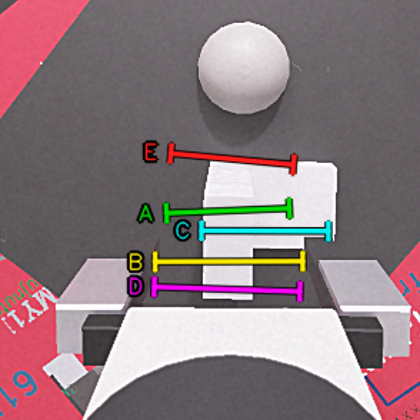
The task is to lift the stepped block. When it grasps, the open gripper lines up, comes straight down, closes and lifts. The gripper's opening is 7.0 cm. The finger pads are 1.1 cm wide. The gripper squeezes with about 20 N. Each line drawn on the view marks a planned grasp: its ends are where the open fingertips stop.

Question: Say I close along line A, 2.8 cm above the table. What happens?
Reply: It's held firmly, and lifts cleanly.
